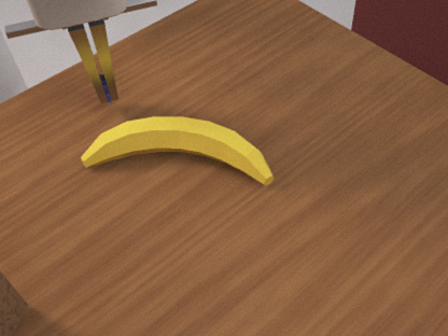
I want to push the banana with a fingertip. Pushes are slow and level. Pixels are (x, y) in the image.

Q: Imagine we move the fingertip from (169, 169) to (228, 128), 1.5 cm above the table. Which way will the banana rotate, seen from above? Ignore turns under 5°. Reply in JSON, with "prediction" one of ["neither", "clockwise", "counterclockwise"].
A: {"prediction": "counterclockwise"}
